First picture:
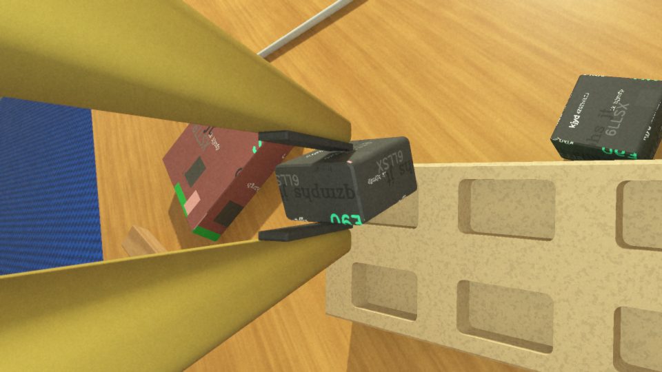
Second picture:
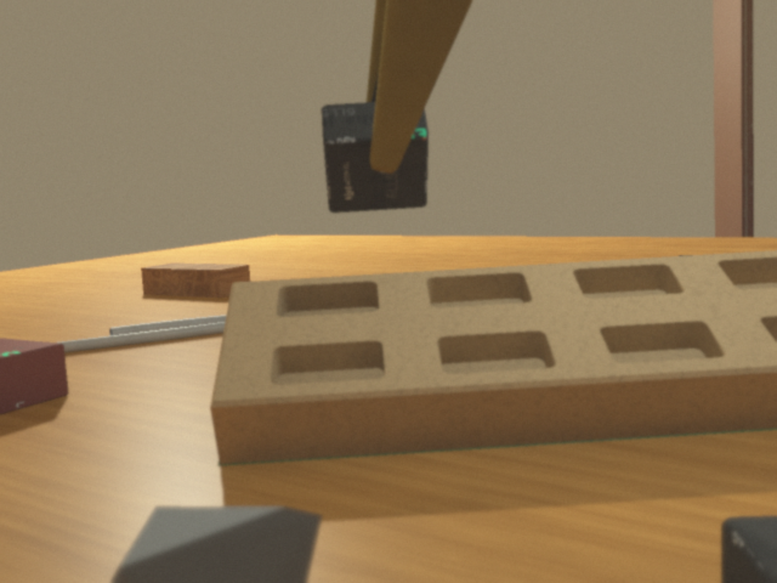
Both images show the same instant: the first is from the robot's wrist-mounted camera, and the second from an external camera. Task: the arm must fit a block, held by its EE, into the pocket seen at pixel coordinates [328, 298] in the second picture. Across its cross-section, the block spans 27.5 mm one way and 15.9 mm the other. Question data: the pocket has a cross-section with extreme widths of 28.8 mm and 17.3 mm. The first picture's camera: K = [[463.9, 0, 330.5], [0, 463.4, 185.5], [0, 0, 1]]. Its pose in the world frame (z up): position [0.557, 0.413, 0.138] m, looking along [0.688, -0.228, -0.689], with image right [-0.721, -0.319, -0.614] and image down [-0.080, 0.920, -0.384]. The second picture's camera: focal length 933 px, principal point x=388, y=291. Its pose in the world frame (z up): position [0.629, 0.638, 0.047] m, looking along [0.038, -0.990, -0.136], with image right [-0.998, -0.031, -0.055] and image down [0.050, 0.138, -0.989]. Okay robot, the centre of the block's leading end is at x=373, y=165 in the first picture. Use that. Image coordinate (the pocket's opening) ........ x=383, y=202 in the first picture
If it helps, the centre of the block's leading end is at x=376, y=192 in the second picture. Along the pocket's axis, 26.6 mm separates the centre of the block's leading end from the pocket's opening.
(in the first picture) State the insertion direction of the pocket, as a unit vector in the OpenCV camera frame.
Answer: [0.67, 0.00, 0.74]

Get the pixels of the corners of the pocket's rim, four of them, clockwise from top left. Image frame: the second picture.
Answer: x=278, y=286, x=377, y=280, x=379, y=311, x=276, y=317

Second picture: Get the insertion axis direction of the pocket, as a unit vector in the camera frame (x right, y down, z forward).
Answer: [0.04, 0.86, 0.51]

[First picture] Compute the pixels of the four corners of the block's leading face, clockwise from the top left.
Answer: x=334, y=143, x=408, y=137, x=417, y=189, x=344, y=189

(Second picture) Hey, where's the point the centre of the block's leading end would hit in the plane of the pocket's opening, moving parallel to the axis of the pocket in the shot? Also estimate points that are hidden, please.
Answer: x=380, y=274

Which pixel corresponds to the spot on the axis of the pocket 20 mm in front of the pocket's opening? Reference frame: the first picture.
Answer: x=347, y=204

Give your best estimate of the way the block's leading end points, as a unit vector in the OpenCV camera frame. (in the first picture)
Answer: [0.64, -0.31, 0.70]

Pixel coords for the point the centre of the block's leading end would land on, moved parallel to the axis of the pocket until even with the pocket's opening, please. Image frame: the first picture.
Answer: x=421, y=167

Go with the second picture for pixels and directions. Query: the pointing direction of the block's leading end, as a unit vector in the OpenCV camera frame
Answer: [0.01, 0.66, 0.75]

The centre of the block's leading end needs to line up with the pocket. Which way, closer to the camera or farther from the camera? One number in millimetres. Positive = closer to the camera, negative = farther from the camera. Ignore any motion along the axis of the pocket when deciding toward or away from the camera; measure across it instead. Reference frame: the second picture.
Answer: 12.2

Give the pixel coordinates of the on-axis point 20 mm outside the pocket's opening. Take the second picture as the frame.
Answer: x=322, y=236

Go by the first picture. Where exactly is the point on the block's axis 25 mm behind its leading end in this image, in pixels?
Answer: x=317, y=193

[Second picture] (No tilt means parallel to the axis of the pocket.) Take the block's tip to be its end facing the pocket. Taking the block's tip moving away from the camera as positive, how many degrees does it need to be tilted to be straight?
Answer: -18°

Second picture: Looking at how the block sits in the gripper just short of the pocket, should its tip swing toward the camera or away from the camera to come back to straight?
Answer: Its tip should swing 18° toward the camera.

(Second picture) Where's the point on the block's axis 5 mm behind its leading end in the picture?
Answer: x=375, y=179

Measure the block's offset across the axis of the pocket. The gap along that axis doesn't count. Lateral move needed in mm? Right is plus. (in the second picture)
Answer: -15.6 mm

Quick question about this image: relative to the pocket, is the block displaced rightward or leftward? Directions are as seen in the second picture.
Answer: It's displaced rightward.
